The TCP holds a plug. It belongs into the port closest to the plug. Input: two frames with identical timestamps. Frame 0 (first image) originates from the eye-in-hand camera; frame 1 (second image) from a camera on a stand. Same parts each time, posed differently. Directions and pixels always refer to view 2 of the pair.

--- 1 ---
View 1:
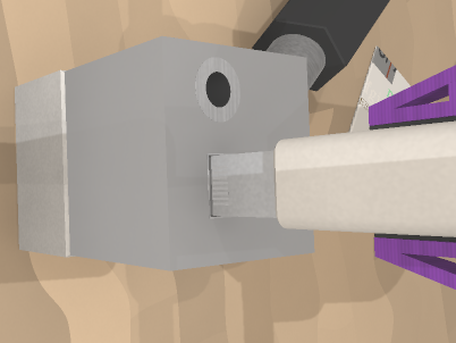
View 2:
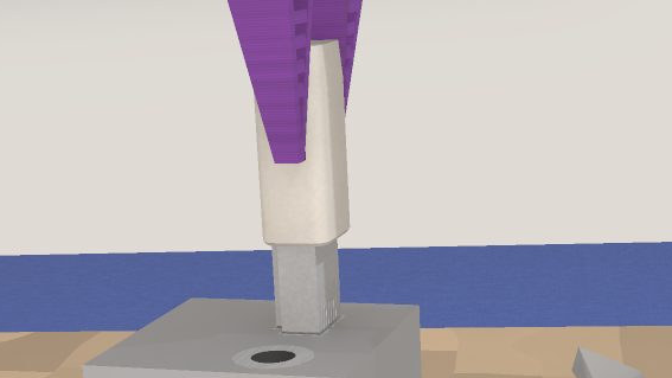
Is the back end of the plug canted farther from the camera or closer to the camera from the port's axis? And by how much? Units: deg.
0°
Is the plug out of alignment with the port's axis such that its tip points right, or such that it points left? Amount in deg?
0°
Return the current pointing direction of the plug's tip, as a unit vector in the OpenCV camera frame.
[0.06, 0.97, 0.25]

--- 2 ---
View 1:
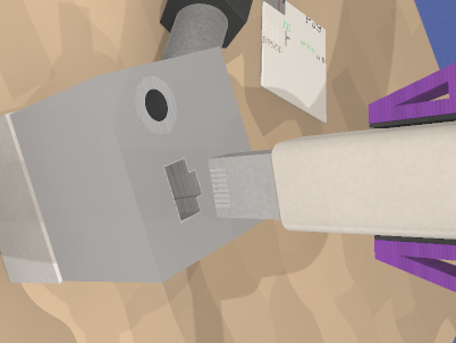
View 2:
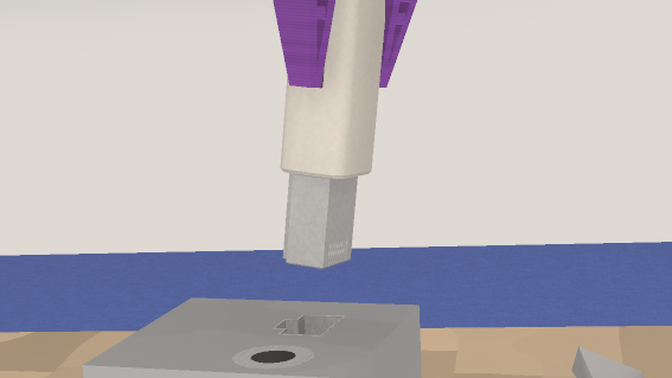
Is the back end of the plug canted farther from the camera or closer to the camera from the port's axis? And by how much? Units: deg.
2° farther
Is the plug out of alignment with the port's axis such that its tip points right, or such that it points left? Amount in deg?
8° left
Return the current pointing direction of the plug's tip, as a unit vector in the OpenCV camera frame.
[-0.08, 0.97, 0.21]
